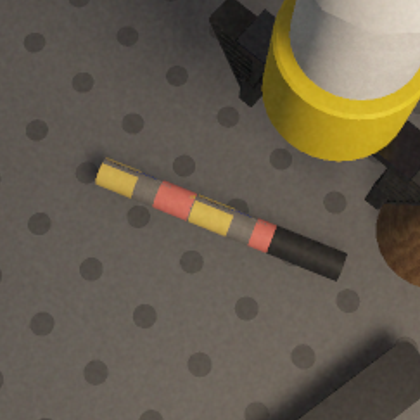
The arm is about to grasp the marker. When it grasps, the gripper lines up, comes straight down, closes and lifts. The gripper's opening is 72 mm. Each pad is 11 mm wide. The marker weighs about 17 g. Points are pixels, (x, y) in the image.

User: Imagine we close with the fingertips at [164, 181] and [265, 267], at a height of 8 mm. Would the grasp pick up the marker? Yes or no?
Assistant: No
